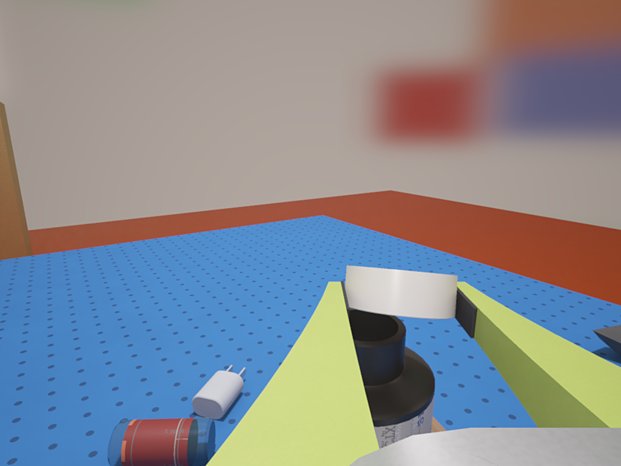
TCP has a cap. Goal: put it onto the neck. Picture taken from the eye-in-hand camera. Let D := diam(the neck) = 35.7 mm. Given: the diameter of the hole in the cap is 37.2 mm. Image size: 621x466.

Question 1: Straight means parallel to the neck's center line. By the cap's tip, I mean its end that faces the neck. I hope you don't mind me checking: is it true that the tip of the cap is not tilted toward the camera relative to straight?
No

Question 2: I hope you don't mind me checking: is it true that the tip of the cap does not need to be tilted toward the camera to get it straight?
Yes

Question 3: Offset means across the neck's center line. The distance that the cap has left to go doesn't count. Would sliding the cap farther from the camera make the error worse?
No

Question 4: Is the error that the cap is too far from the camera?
No

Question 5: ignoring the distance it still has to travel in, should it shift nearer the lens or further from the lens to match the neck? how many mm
further from the lens, 12.9 mm

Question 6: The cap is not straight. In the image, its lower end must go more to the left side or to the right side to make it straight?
right

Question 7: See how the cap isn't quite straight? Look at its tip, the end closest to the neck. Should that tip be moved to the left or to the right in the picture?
Right

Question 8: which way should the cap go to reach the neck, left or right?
left

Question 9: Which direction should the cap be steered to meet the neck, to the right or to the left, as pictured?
It should be steered to the left.

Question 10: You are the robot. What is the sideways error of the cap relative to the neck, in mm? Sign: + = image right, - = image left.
+13.1 mm
